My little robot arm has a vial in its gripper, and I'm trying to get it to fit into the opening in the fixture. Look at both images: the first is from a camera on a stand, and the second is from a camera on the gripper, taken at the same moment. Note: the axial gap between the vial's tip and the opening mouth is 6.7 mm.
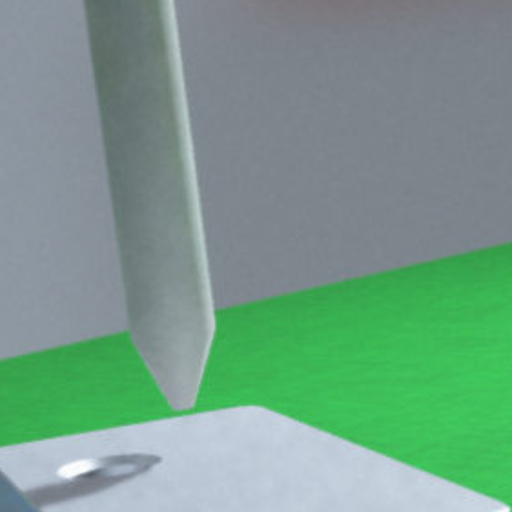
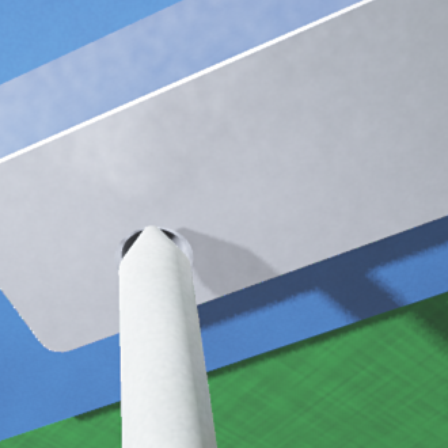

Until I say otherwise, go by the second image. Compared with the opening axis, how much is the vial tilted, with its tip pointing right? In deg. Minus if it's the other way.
-1
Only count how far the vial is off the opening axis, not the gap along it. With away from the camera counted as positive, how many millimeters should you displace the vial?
11 mm
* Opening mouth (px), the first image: (109, 465)
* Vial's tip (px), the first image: (182, 407)
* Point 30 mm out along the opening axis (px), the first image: (79, 240)
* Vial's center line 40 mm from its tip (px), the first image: (140, 97)
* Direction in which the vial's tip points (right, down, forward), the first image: [0.16, 0.96, 0.21]
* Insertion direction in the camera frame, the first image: [0.15, 0.97, 0.19]
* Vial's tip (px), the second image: (152, 232)
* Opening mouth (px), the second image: (153, 258)
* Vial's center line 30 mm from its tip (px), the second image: (163, 370)
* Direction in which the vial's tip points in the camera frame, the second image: [-0.02, -0.54, 0.84]
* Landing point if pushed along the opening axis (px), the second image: (151, 209)
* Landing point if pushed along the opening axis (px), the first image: (189, 457)
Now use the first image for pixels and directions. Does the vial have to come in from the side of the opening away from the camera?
No
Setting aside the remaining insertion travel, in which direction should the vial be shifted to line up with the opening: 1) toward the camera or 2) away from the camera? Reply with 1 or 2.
2
